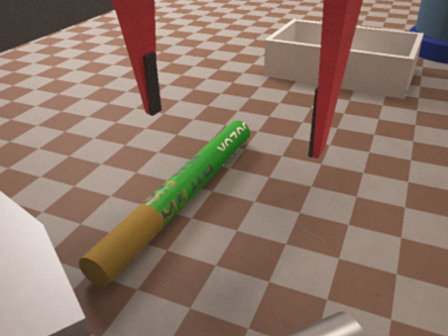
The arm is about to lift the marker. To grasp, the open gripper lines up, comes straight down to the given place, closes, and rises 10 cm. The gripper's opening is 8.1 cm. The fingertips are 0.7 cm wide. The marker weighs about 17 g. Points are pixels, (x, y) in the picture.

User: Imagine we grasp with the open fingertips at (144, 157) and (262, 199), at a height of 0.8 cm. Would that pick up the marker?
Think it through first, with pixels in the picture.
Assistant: Way in: clear.
The fingers overlap it by 0.9 cm from their tips.
Width at the pads: 1.5 cm
Once gripped, the pads press on it head-on.
Weight: about 17 g
Center of mass: (182, 186), 1.3 cm horizontally from the middle of where it's gripped
The pads can hold that.
Answer: Yes.
